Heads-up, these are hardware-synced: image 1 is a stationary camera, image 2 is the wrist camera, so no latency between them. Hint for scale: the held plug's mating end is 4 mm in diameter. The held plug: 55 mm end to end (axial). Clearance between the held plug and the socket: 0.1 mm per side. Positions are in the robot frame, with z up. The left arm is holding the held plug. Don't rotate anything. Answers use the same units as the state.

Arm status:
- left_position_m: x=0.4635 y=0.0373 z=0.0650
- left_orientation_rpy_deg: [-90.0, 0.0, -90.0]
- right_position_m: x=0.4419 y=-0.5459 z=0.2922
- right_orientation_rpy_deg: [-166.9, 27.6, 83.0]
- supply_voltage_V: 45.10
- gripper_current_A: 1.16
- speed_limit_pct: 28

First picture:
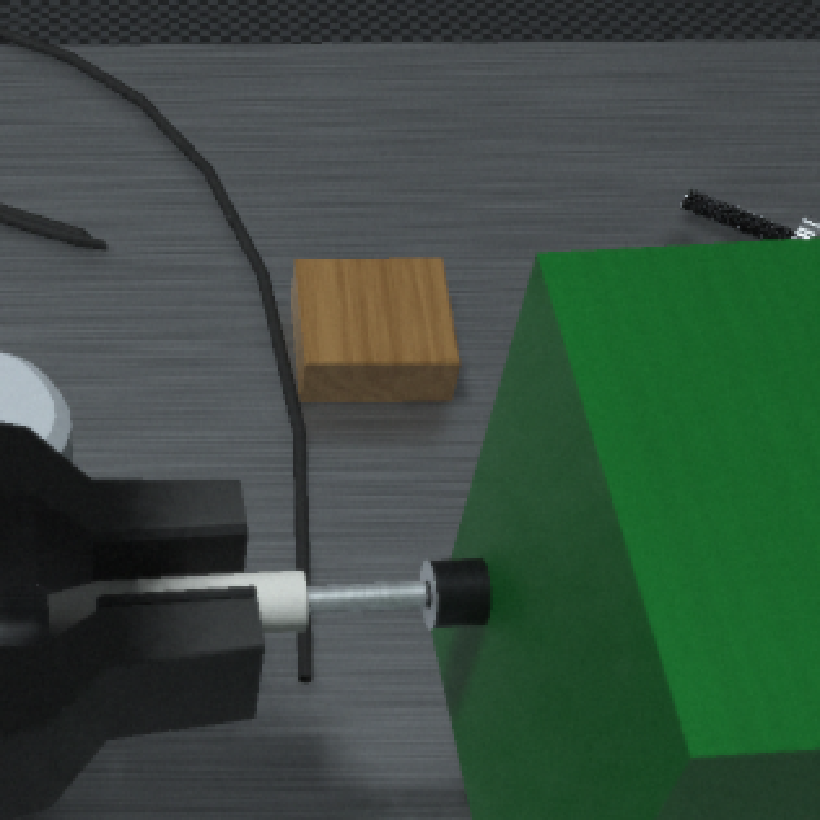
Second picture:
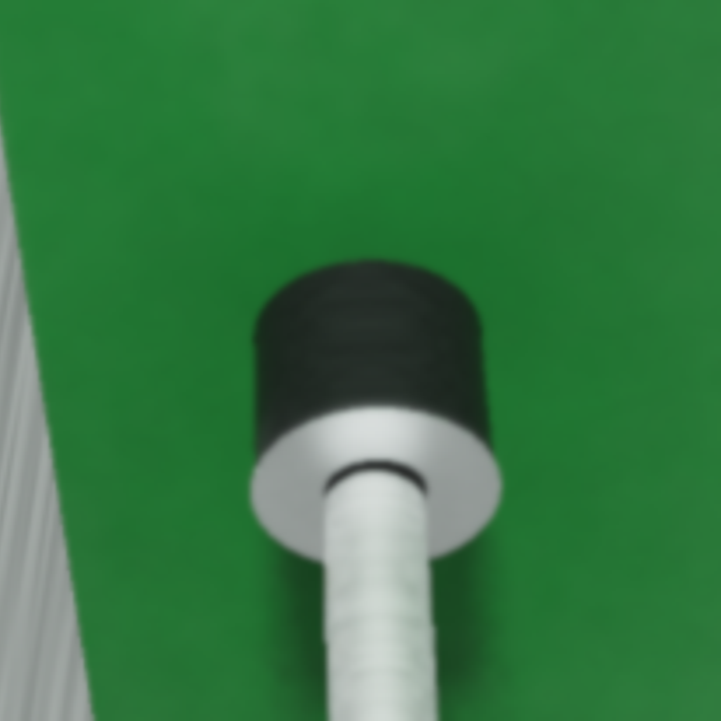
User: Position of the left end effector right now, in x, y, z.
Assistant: x=0.4635 y=0.0373 z=0.0650
